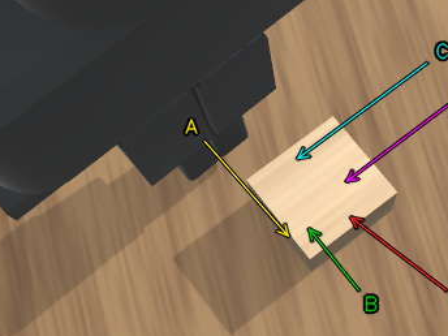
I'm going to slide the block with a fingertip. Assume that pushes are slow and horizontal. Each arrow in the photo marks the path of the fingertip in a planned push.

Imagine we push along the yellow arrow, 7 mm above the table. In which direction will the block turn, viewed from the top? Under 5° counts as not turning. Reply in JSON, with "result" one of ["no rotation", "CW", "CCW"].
{"result": "CCW"}
